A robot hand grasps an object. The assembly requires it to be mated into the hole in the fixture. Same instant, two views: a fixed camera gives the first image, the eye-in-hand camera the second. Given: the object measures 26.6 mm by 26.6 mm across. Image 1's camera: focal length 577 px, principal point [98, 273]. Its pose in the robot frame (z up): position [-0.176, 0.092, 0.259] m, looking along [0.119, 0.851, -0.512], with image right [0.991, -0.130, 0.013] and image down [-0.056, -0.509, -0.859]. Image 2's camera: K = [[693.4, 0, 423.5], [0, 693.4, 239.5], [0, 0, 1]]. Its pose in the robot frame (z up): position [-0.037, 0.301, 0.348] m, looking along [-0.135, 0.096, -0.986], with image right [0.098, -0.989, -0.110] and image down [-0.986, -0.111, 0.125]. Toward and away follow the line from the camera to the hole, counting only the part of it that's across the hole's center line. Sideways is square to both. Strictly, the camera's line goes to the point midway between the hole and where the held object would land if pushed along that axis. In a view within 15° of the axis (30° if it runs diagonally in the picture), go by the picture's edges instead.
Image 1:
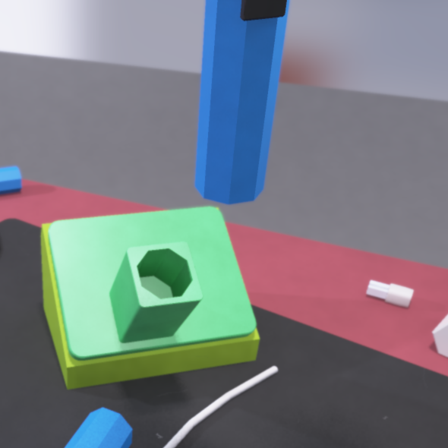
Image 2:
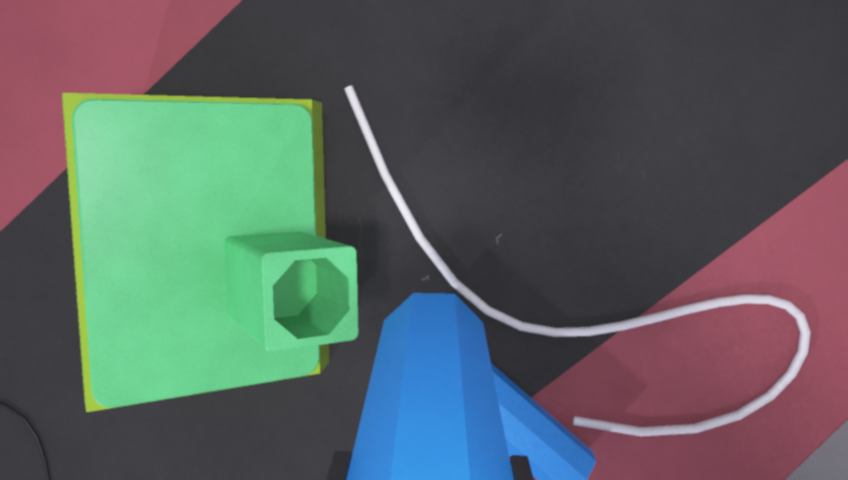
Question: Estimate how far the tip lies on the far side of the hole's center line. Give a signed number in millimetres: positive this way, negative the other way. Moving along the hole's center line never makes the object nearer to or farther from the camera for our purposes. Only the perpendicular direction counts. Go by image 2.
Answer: 0.2

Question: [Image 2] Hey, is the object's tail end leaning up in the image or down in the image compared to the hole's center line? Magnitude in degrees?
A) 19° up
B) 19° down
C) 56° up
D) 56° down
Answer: B

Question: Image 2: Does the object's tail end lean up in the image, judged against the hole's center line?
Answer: no

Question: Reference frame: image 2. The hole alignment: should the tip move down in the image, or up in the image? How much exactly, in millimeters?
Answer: 5.2 mm down

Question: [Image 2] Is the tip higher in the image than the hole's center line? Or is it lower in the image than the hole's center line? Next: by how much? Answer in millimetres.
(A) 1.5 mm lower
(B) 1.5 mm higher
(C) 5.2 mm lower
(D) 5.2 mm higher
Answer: D

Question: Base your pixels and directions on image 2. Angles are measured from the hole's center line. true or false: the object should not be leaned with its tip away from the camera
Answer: true

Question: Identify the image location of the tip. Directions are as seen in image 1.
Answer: [228, 187]

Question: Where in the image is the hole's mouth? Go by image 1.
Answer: [164, 273]

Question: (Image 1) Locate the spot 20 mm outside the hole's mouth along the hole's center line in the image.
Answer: [174, 257]

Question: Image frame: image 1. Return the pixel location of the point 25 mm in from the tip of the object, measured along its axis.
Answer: [234, 132]

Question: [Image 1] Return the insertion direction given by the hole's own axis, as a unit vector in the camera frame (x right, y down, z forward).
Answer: [-0.15, 0.42, 0.89]

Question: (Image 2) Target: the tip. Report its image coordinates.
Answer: [433, 340]

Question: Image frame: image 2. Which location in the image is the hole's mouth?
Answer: [312, 298]

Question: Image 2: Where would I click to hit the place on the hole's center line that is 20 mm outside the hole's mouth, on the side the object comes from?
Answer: [330, 308]

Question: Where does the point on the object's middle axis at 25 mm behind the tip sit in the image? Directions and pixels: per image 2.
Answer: [432, 377]

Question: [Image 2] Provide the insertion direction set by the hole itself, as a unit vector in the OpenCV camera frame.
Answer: [-0.47, -0.10, 0.87]

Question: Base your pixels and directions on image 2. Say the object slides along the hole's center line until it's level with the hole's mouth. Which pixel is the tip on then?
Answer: [319, 286]

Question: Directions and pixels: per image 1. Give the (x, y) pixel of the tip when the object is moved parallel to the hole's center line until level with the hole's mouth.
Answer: [173, 276]

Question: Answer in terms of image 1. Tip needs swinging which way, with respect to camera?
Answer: Away from the camera.
